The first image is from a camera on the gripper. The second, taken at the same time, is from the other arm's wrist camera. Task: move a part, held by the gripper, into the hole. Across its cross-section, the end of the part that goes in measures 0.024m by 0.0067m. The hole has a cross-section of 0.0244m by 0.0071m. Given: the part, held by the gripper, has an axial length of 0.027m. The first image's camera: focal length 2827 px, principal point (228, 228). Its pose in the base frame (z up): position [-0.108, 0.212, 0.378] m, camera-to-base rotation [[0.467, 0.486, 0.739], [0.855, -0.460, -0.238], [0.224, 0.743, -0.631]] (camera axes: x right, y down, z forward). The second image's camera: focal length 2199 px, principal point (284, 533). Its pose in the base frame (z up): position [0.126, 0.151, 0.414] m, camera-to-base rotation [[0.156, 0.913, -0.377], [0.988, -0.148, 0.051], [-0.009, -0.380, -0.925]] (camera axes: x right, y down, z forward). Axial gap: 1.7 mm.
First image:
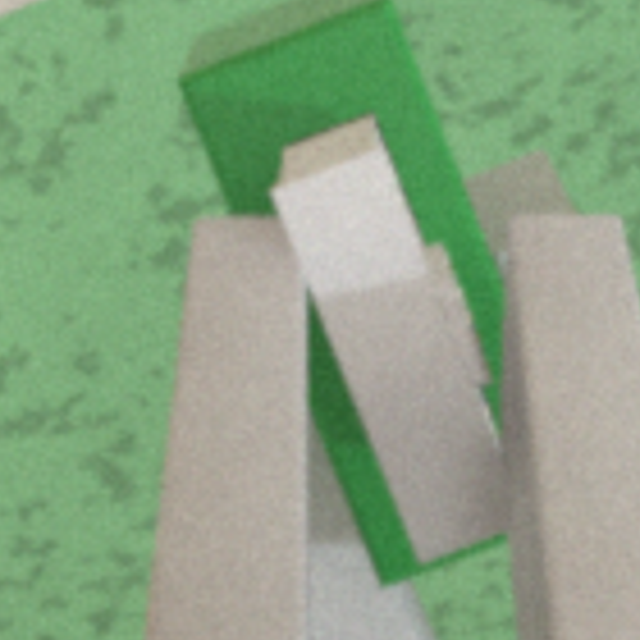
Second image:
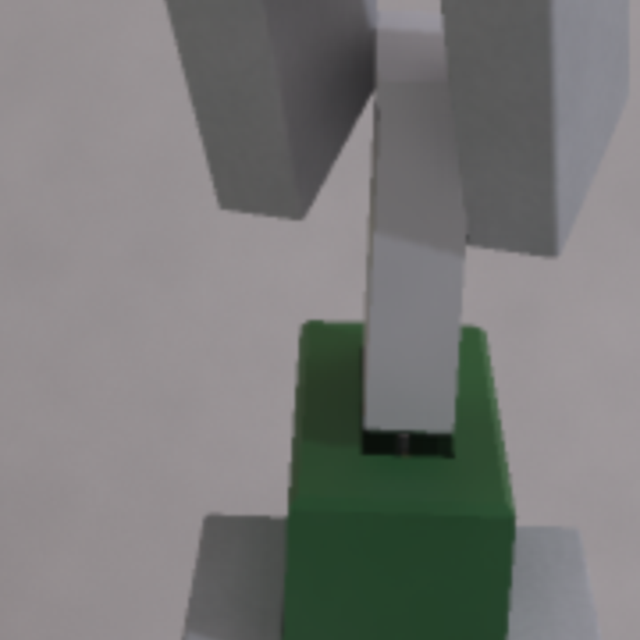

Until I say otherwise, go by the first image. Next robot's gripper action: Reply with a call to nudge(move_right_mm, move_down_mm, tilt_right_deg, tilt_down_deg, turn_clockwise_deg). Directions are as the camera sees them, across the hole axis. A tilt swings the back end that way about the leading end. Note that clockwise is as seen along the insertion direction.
nudge(0.1, 0.2, 0, 0, 0)

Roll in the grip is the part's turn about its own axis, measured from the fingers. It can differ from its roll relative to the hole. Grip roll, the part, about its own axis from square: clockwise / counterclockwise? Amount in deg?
counterclockwise, 21°
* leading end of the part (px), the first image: (388, 286)
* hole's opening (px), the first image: (388, 284)
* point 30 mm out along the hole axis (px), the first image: (400, 366)
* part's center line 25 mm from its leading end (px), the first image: (399, 353)
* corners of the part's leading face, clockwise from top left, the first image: (283, 149), (371, 114), (492, 421), (405, 454)
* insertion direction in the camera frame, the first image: [0.03, -0.15, 0.99]
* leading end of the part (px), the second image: (405, 378)
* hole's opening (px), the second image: (404, 399)
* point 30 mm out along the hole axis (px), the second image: (424, 25)
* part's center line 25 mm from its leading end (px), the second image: (422, 68)
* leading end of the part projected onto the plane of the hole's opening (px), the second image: (404, 398)
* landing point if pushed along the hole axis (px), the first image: (388, 282)
